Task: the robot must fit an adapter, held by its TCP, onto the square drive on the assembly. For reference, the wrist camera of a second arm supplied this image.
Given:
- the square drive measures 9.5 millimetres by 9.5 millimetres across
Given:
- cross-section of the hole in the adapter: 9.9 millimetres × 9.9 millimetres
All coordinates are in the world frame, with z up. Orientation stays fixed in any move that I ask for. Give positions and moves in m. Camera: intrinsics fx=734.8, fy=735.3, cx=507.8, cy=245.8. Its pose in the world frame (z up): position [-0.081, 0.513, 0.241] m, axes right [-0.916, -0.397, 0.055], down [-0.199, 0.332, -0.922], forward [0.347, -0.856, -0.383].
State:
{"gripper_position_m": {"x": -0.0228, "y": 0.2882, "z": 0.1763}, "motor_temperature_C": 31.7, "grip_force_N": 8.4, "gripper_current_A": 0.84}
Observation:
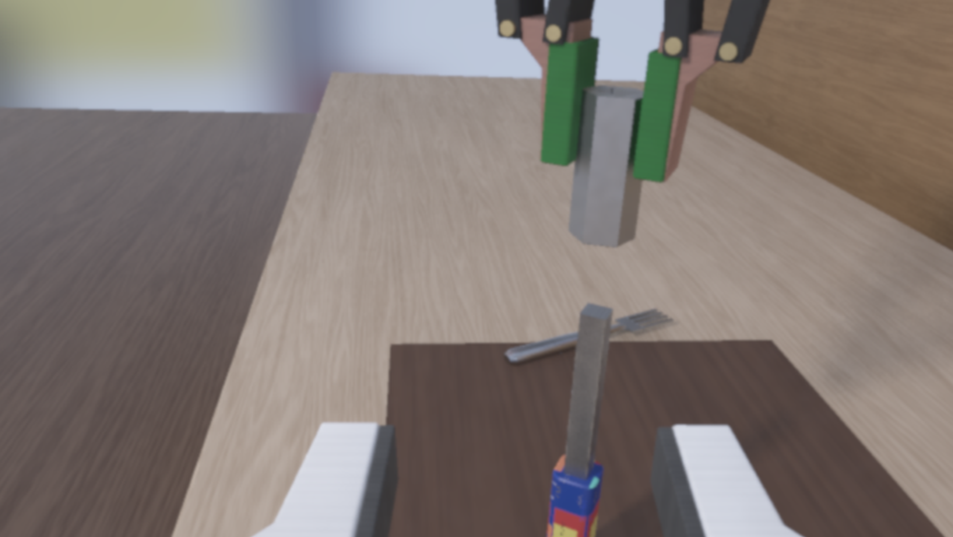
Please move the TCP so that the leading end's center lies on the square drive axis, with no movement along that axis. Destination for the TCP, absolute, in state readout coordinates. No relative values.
{"x": -0.0245, "y": 0.2896, "z": 0.1763}
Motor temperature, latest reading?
31.7 C
